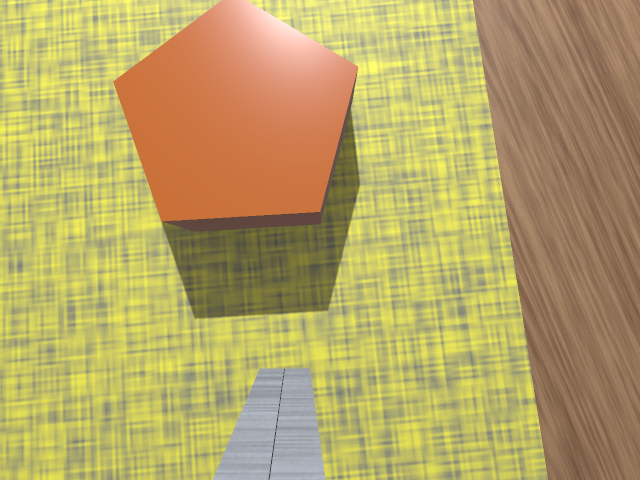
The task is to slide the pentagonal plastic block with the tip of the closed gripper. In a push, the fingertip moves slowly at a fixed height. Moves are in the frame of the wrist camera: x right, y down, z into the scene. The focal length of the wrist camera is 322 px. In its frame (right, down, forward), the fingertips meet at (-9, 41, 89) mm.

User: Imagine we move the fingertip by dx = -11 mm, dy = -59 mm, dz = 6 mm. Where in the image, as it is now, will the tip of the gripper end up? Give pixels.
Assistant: (252, 177)

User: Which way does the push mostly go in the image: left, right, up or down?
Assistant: up

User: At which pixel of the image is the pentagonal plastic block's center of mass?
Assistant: (246, 130)

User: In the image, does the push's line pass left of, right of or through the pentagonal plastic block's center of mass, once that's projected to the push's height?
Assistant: Through it

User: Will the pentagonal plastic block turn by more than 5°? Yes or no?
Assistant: No

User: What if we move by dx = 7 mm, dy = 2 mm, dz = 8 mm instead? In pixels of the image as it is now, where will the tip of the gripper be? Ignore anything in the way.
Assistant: (312, 382)
